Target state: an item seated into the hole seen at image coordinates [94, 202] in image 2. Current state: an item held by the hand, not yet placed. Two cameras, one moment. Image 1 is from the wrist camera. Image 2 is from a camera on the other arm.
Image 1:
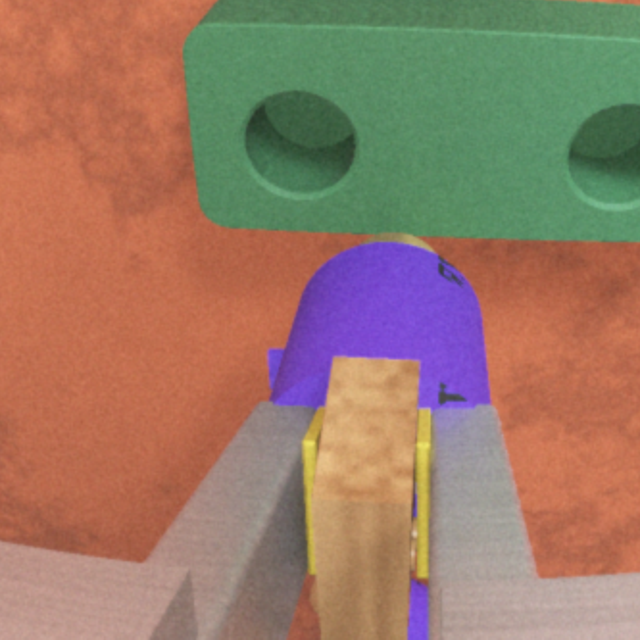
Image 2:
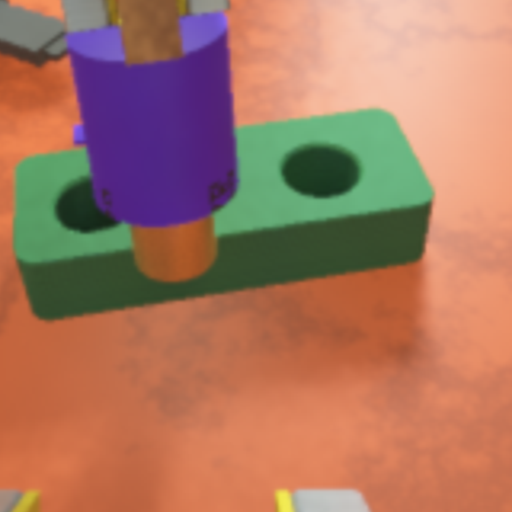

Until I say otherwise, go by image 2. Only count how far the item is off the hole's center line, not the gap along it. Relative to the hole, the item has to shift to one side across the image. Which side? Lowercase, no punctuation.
left
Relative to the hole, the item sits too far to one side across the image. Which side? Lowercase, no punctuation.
right
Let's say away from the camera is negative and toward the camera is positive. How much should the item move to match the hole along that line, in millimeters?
-27.9 mm
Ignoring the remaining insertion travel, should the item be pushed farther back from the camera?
Yes.
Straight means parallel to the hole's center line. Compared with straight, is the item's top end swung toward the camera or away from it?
The top end is swung away from the camera.
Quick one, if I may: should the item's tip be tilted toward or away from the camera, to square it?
Away
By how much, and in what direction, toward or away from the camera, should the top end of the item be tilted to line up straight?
9.9° toward the camera
